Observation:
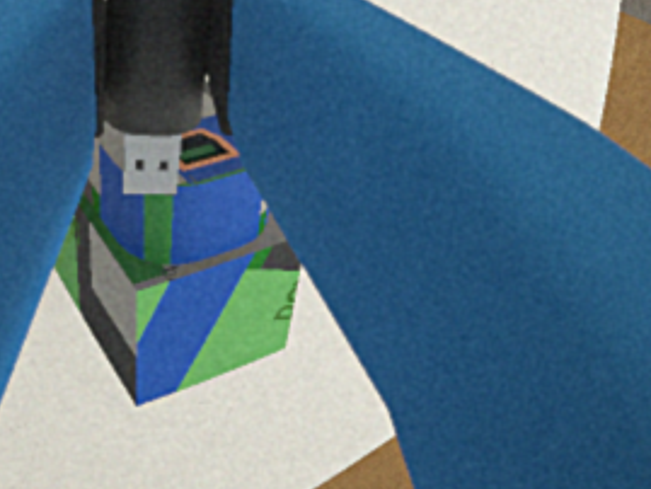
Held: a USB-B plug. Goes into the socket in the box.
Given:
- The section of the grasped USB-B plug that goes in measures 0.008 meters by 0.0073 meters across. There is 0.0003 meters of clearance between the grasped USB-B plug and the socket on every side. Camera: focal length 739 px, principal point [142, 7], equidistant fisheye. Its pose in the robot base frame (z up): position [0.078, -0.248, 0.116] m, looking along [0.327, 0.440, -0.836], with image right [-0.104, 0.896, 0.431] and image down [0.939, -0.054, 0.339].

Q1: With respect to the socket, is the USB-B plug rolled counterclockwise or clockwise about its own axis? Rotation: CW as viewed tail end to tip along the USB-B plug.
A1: clockwise
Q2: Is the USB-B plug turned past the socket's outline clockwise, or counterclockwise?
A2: clockwise
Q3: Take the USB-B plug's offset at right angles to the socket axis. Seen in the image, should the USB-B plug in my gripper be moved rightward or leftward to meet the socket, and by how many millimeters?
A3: Rightward, 7.5 mm
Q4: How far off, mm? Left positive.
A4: 7.5 mm
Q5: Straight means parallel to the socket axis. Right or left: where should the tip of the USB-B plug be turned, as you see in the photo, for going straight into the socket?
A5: right
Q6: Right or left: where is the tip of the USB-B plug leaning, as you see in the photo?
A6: left
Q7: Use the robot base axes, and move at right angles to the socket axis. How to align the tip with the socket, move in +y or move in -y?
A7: +y
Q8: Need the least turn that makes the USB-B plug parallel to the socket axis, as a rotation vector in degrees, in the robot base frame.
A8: [0, -4, 0]
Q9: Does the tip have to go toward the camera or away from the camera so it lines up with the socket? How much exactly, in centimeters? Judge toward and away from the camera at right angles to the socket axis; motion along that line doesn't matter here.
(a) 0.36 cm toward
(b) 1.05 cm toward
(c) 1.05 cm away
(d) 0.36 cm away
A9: c
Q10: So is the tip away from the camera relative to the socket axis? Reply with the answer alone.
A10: no
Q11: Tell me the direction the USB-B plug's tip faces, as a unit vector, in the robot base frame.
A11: [0.99, 0.10, -0.06]
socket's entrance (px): [196, 147]
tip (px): [149, 180]
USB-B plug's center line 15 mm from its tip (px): [153, 98]
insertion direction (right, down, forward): [-0.01, 0.93, 0.37]
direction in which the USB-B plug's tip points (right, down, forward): [-0.04, 0.91, 0.42]
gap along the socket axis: 0.04 cm
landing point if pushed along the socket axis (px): [148, 182]
